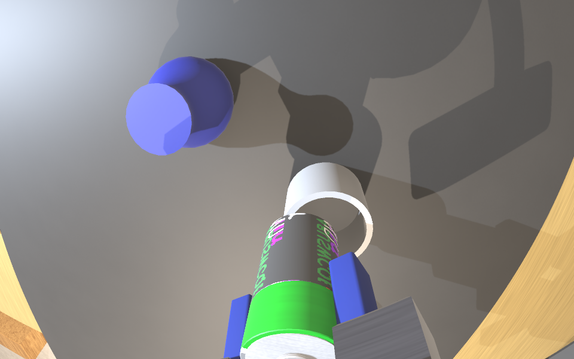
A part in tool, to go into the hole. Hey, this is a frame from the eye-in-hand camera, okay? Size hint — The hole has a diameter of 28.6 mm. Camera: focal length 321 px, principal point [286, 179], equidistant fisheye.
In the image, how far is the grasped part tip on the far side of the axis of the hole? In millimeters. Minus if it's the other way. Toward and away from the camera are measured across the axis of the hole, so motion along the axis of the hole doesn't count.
2.5
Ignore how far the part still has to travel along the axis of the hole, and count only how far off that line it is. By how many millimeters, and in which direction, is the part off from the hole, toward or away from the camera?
2.5 mm away from the camera
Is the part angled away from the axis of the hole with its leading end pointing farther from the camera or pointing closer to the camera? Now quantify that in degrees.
0°
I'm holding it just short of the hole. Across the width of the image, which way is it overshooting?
To the left.
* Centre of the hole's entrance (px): [327, 232]
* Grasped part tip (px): [301, 243]
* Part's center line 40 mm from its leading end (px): [295, 331]
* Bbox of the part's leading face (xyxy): [265, 212, 337, 270]
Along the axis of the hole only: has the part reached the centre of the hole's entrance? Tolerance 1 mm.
No
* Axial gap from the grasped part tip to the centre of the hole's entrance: 3.2 mm
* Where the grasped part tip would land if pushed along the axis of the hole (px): [301, 238]
